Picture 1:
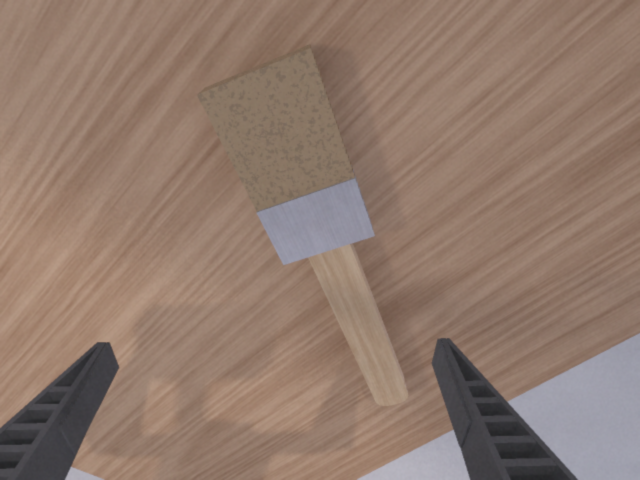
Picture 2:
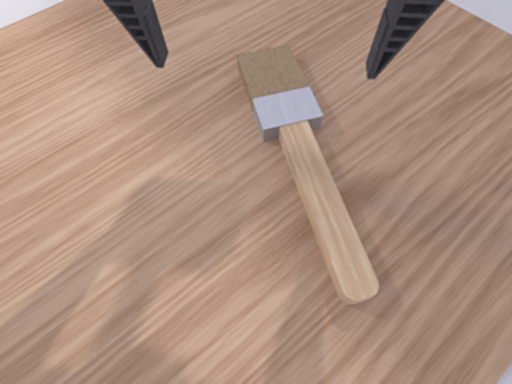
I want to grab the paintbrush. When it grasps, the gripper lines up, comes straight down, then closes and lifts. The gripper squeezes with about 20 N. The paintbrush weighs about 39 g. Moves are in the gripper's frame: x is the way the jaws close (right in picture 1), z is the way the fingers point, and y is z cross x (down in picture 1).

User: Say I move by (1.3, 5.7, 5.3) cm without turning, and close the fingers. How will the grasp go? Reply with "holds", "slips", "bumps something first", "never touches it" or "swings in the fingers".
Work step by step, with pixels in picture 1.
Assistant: Open fingertips: (217, 350) and (411, 348)
Their height above the table: 0.8 cm
Way in: clear.
The fingers overlap it by 0.4 cm from their tips.
Width at the pads: 1.8 cm
Once gripped, the pads press on it about 5° from head-on.
Weight: about 39 g
Center of mass: (330, 248), 6.3 cm horizontally from the middle of where it's gripped
The pads can hold that.
Answer: holds

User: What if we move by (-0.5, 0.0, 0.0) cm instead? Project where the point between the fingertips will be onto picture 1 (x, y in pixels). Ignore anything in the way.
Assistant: (260, 353)

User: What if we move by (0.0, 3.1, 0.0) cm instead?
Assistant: (280, 415)

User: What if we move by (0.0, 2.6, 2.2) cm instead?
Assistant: (283, 355)

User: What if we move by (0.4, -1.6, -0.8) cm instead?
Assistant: (285, 335)
